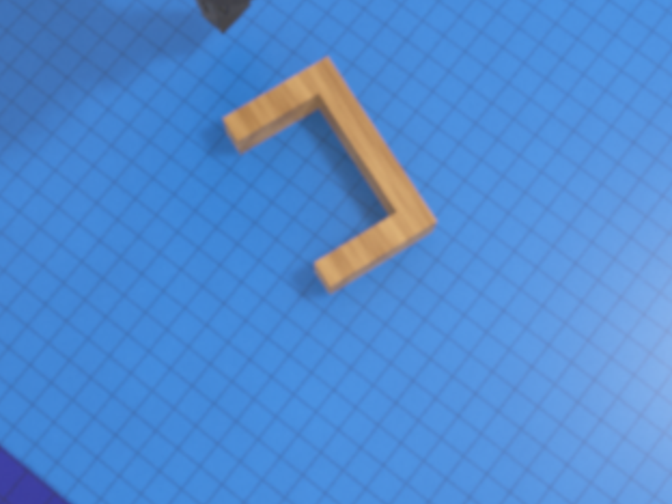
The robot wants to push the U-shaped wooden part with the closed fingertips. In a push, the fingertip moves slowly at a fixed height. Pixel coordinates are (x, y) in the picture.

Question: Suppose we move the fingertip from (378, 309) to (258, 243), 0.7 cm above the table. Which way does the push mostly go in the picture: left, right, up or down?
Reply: left

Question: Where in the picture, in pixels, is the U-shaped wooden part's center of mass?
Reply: (343, 166)

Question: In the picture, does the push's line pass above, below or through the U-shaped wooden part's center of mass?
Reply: Below it

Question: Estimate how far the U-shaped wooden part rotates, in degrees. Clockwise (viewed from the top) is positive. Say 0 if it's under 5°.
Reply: 36
